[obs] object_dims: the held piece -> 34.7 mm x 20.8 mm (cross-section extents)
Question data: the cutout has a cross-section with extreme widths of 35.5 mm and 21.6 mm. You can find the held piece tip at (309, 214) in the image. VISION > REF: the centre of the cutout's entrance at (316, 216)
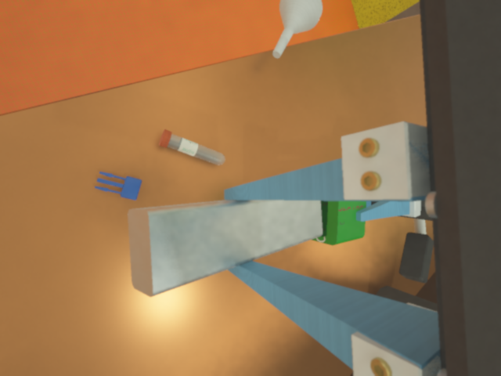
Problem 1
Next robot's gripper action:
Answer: Swing the held piece's tail end 3 deg toward the top of the picture and 8 deg further from the camera, pivoting on its tip. Roll it 6 deg clockwise, as seen from its tail end. Move the held piece 0.31 cm toward the bottom of the picture and 2.10 cm further from the camera. Then slide it straight in.
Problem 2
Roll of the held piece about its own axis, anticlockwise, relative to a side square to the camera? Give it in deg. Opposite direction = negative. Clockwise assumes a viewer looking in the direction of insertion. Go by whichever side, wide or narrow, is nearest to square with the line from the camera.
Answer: -12
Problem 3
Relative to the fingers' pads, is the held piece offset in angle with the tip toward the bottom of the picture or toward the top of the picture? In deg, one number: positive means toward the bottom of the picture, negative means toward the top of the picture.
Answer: -1
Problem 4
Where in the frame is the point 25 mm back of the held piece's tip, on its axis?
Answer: (291, 217)
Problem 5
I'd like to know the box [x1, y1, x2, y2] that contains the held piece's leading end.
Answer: [297, 192, 322, 236]
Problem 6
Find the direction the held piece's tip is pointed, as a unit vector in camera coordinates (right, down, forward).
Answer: [0.69, -0.04, 0.73]
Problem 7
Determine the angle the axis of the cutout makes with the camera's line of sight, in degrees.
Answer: 38
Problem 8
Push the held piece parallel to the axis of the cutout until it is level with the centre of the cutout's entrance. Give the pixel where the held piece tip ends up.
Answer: (335, 211)
